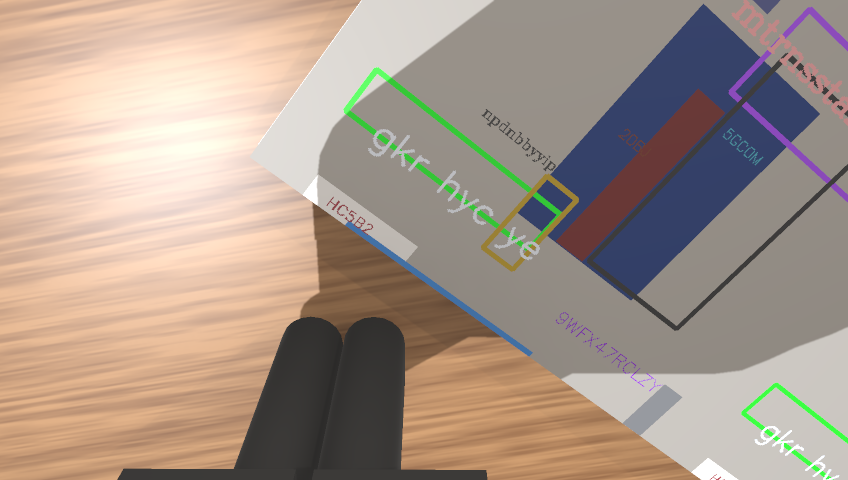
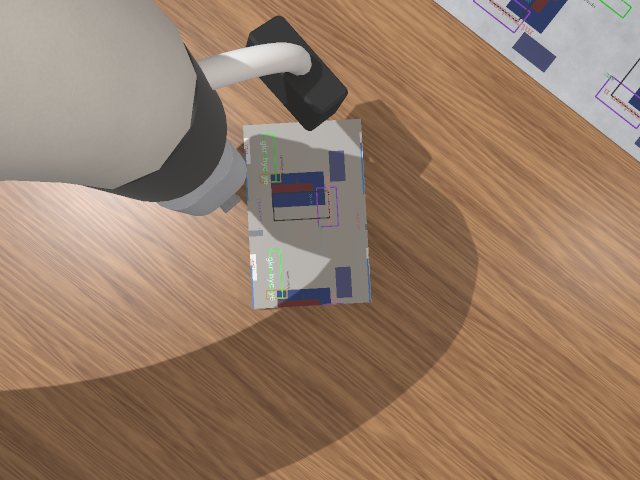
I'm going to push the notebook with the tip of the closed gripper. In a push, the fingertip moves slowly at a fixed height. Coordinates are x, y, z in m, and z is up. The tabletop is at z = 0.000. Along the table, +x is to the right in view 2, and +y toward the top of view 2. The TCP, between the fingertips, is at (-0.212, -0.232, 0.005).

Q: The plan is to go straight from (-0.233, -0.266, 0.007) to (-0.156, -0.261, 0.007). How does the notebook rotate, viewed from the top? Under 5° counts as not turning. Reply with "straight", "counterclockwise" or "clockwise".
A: straight
